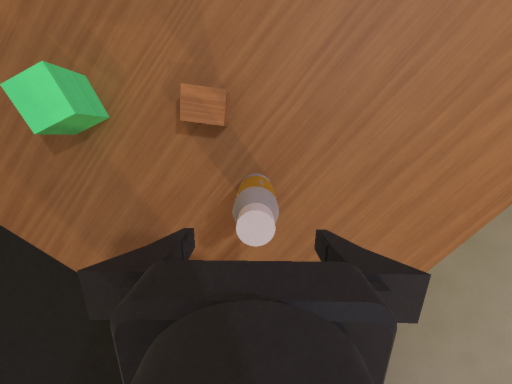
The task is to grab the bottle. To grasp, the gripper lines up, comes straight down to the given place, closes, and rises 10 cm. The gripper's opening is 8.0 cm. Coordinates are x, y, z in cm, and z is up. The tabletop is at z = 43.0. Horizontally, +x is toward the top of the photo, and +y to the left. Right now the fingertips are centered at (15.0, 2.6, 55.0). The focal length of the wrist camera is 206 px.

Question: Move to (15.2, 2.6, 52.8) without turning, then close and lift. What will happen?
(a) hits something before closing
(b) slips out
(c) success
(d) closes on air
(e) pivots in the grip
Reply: c

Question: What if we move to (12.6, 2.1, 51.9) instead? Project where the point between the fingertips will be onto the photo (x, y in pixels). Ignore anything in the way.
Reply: (261, 246)

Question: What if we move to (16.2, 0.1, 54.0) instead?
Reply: (290, 216)

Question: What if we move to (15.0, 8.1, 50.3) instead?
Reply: (193, 212)

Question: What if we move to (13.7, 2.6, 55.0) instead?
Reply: (254, 255)

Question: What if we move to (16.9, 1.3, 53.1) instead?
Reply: (272, 203)

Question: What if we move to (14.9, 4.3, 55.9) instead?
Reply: (226, 246)

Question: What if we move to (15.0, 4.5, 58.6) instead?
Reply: (216, 273)

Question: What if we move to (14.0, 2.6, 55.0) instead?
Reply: (254, 252)
